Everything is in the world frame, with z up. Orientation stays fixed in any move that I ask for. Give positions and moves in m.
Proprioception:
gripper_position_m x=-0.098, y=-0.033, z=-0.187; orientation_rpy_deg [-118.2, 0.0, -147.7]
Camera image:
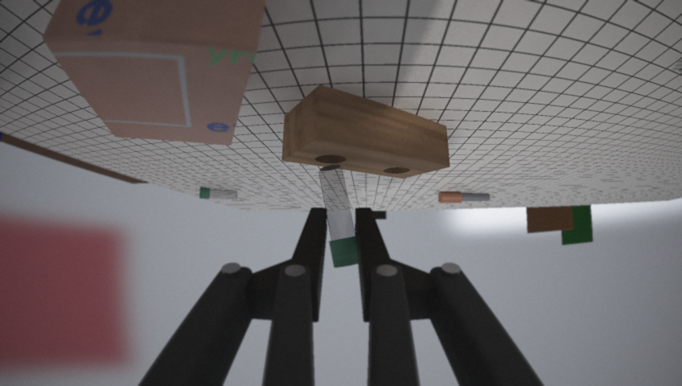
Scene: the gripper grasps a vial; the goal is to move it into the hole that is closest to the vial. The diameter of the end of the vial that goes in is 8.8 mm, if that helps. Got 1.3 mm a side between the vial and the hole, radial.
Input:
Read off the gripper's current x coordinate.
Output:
-0.098 m
